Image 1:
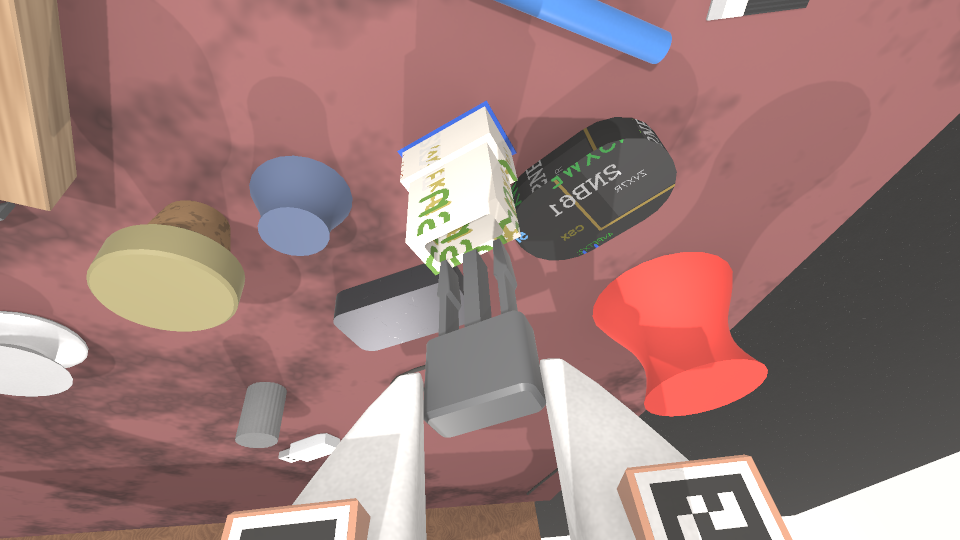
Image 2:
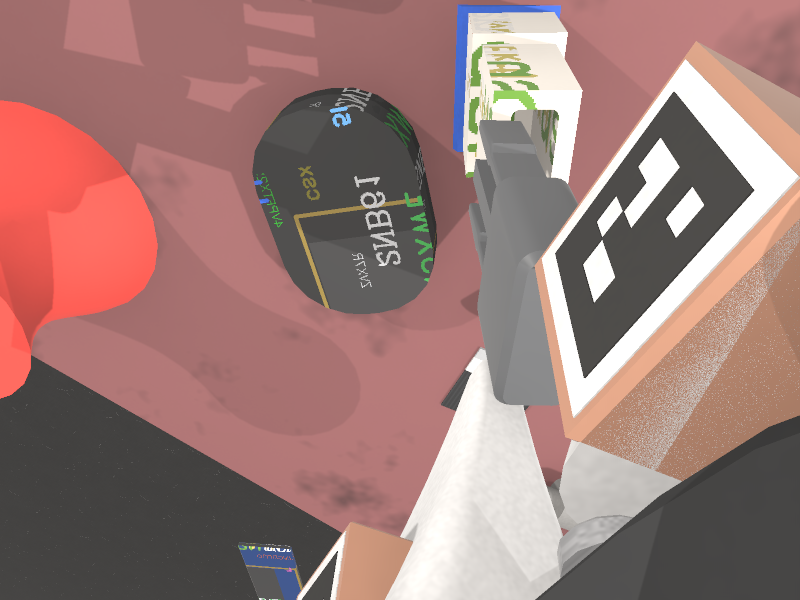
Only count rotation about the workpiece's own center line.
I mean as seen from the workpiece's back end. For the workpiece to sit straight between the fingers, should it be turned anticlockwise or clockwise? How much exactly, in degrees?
clockwise, 22°
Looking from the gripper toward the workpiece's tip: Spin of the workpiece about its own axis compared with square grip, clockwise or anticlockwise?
anticlockwise
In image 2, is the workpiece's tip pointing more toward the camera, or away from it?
away
